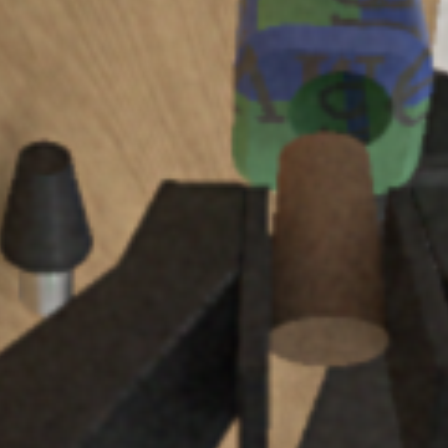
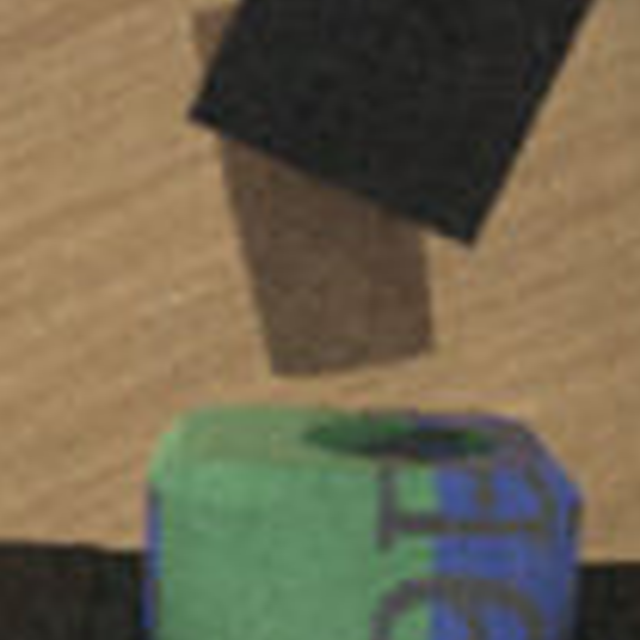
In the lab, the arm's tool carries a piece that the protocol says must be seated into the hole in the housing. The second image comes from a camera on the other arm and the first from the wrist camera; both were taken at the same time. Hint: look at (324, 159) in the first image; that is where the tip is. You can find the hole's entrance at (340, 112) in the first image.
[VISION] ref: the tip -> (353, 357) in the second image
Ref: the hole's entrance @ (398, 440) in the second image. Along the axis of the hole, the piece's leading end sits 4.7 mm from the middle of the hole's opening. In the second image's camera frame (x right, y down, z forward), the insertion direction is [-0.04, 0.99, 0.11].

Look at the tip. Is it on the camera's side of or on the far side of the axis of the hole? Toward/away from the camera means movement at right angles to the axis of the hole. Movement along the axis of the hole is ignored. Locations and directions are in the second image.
Far side

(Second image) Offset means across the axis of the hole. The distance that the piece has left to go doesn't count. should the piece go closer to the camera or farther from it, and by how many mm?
closer to the camera, 1.6 mm

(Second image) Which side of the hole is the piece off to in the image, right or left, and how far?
Left, 2.9 mm

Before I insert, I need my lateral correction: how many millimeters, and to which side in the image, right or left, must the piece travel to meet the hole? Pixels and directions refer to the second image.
2.9 mm, right

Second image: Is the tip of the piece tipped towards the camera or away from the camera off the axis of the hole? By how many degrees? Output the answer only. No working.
Away, 1°
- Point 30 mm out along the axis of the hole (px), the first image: (354, 327)
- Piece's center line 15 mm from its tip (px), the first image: (326, 279)
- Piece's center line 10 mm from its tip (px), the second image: (325, 196)
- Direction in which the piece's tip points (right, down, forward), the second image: [0.17, 0.98, 0.12]
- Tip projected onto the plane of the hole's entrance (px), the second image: (349, 432)
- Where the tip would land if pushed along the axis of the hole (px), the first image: (322, 130)

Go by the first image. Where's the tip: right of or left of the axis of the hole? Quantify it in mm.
Left, 2.1 mm

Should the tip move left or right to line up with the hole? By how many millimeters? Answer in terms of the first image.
Right, 2.1 mm
